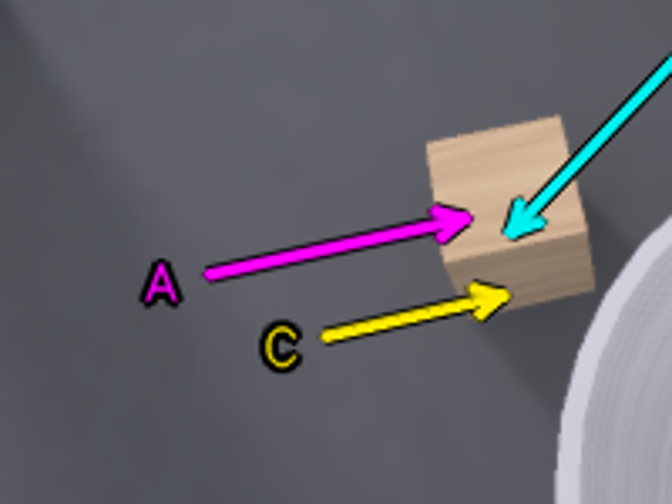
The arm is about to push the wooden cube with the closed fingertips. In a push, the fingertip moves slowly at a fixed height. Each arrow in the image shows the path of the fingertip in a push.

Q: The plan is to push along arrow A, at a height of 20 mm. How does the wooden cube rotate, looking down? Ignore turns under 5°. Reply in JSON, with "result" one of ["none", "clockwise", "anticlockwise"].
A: {"result": "none"}
